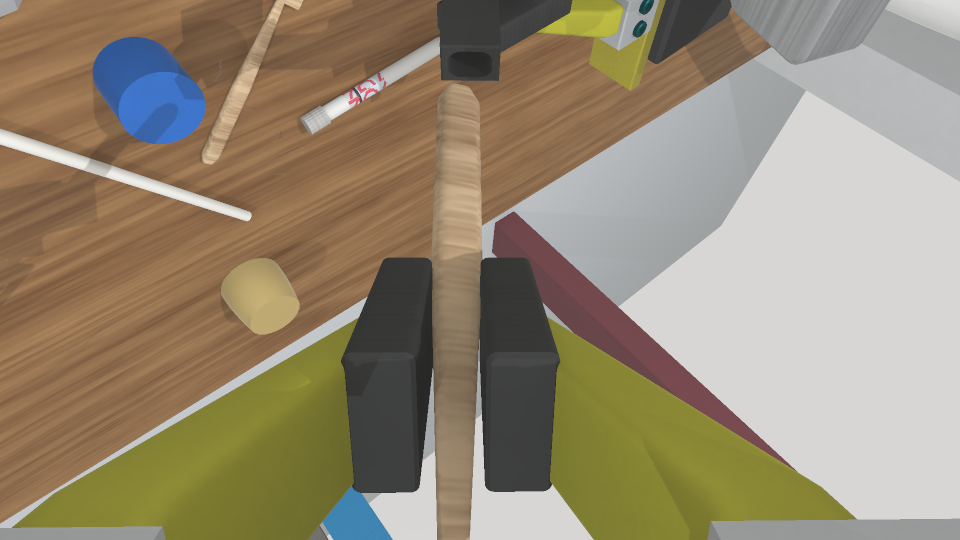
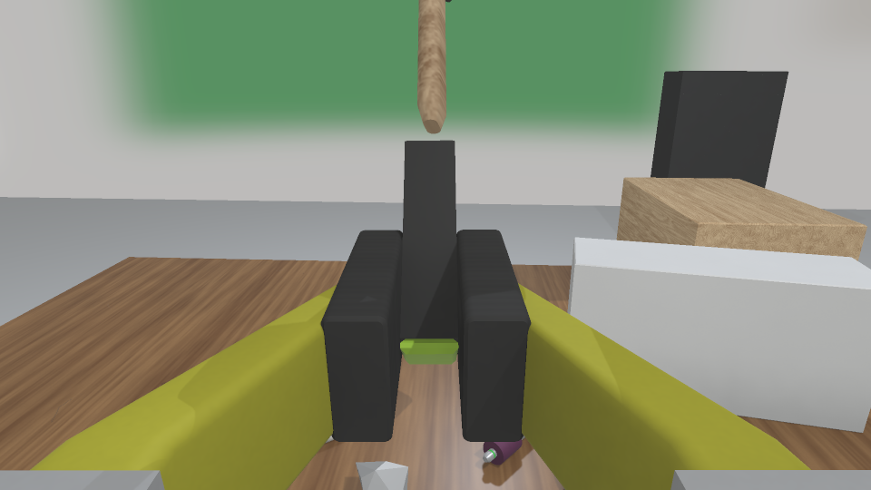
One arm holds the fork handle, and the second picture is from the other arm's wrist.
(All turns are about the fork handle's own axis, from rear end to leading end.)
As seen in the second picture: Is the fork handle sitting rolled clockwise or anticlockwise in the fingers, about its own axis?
Anticlockwise

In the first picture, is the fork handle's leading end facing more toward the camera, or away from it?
Away

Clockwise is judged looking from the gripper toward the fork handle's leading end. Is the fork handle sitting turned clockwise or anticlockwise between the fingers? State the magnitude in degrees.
16 degrees clockwise
